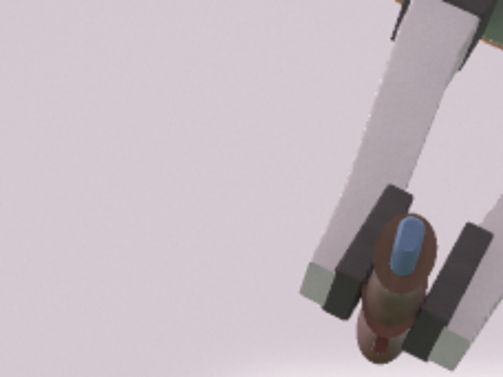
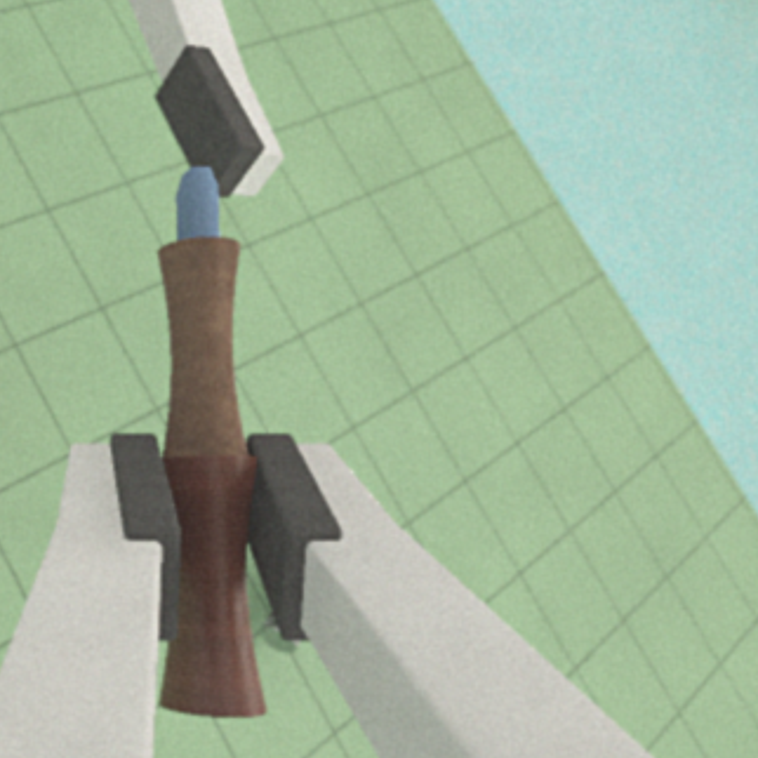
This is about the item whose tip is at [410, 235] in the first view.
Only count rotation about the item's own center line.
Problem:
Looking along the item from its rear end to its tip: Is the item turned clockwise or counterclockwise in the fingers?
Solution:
clockwise

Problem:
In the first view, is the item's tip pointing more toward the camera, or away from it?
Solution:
toward

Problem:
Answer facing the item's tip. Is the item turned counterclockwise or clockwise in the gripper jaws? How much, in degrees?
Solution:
13° counterclockwise

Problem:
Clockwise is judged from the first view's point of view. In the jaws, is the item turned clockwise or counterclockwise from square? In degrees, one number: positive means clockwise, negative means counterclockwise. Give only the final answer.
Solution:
-13

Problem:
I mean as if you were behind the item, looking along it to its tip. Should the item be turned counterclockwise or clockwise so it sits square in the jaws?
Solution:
counterclockwise
